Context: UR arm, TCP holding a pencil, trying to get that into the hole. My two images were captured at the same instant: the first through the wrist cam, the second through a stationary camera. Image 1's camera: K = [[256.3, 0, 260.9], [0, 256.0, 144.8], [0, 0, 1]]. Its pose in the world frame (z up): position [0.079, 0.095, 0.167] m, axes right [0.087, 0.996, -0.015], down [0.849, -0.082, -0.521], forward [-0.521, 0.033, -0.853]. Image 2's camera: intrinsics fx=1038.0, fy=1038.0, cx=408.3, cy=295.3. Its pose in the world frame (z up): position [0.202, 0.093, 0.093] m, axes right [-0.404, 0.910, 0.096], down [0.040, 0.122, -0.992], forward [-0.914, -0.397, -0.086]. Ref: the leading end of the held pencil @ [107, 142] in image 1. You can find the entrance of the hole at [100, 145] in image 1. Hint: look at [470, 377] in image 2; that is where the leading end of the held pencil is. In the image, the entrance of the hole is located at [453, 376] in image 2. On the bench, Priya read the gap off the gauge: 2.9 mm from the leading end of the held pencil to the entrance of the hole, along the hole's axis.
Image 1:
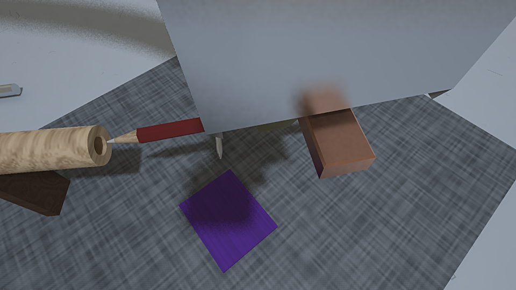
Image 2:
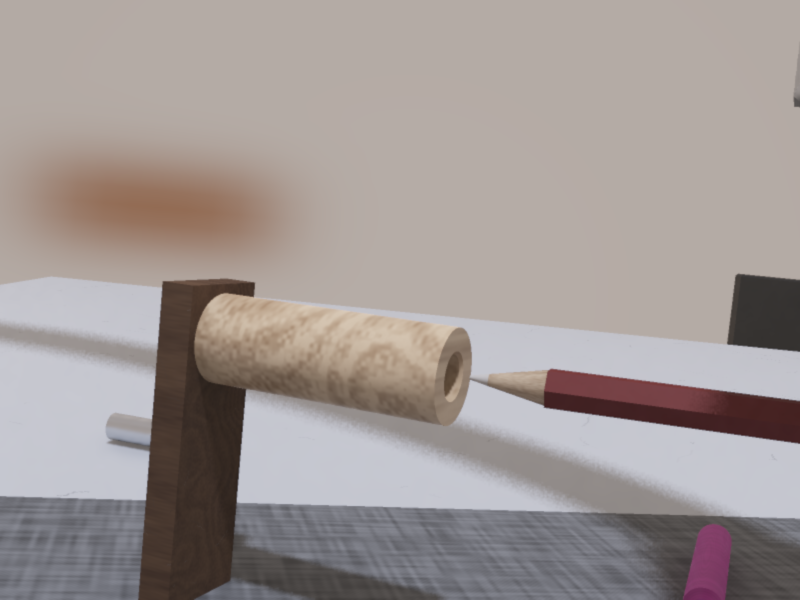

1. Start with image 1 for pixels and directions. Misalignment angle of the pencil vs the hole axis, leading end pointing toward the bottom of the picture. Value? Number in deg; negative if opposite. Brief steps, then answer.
Leading end at [107, 142]
30 mm back along its center line: [168, 130]
If it were straight, that would be at [167, 137]
The difference has a component of 6.3 px toward the top of the picture
At about 1.99 px/mm, that's 6.3 / 1.99 = 3.2 mm
Its rear end leans asin(3.2 / 30) = 6° that way, so its leading end points toward the bottom of the picture
=> 6
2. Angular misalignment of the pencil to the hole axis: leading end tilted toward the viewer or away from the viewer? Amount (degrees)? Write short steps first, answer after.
If it were straight, the pencil would be seen about 61° from end-on
It's seen about 65° from end-on
Its rear end leans 65 - 61 = 4° away from the viewer, so its leading end points toward the viewer
=> Toward, 4 degrees
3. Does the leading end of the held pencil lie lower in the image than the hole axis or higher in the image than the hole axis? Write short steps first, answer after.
Leading end at [107, 142], hole at [100, 145]
Gap along the axis ≈ 2.9 mm
Pushed straight in, it lands at [101, 142]
Its miss has a component of 3.0 px toward the top of the picture
Scale that way ≈ 2.02 px/mm
Offset = 3.0 / 2.02 = 1.5 mm
=> Higher
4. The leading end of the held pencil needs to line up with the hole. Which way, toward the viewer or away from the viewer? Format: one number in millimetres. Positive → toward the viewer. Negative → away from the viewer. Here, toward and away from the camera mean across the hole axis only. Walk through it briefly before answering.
Image 1: leading end at [107, 142], hole at [100, 145]
Image 2: leading end at [470, 377], hole at [453, 376]
Let g be the gap along the axis, d the offset away from image 1's camera, and s the offset downward in image 1
s ≈ -1.5 mm
In image 1 it looks 2.9 mm out along the axis: 0.86 g + 0.5 d = 2.9
In image 2 it looks -0.4 mm across the axis (down is positive): 0.72 d + 0.7 s = -0.4
Solving: g = 2.8 mm, d = 0.9 mm
=> 0.9
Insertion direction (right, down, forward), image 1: [-1.00, 0.08, -0.03]
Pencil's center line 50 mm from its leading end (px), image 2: [726, 412]
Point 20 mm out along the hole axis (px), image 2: [548, 392]
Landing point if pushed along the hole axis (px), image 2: [457, 375]
